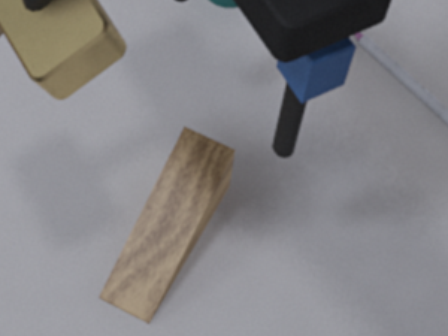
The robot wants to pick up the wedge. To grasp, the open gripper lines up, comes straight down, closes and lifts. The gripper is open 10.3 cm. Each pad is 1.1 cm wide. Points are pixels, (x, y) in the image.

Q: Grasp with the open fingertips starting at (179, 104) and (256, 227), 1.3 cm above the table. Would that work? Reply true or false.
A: false
